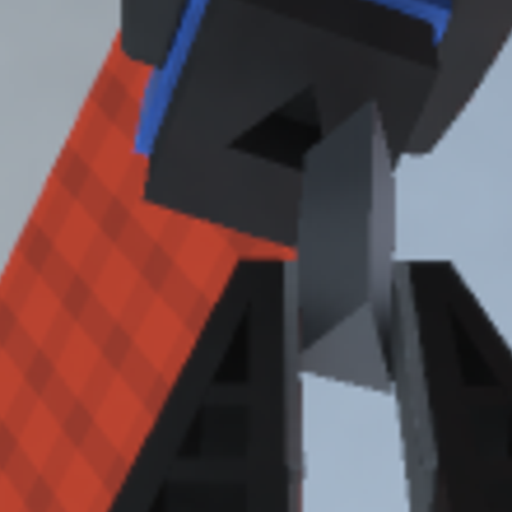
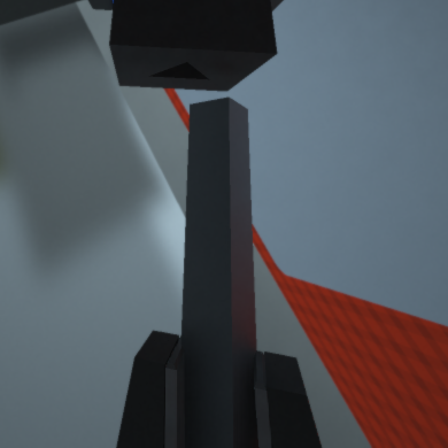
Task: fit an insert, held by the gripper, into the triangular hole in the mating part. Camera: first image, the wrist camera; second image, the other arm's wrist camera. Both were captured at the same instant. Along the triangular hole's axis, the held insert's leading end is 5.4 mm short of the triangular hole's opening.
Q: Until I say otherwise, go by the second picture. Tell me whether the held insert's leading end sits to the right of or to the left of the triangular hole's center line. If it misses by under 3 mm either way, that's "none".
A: Right
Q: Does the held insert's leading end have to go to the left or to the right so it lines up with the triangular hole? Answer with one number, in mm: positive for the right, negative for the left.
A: -6.0
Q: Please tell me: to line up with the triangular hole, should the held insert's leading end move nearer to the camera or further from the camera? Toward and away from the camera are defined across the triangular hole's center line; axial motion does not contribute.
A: Further
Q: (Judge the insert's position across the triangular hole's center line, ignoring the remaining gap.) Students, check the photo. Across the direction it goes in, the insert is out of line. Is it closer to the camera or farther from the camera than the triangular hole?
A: Closer
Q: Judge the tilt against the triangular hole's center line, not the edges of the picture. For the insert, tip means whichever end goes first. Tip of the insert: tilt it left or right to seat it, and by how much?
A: Left by 3°
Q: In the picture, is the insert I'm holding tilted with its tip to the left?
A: No
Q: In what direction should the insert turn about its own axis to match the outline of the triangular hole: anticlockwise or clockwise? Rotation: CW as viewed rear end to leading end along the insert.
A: Clockwise
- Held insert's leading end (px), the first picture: (358, 143)
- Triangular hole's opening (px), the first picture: (289, 137)
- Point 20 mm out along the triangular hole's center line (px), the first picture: (287, 243)
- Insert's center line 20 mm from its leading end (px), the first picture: (353, 250)
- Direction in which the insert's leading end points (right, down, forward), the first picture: [-0.05, -0.48, 0.88]
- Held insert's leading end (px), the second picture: (221, 103)
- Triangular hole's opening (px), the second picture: (181, 73)
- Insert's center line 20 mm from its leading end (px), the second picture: (222, 273)
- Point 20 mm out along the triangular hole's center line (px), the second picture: (180, 213)
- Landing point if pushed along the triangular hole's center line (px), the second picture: (219, 67)
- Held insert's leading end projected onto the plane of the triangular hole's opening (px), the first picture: (357, 116)
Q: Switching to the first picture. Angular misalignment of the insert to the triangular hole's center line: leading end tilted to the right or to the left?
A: Right
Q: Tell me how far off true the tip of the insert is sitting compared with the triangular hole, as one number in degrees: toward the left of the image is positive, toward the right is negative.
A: -2°
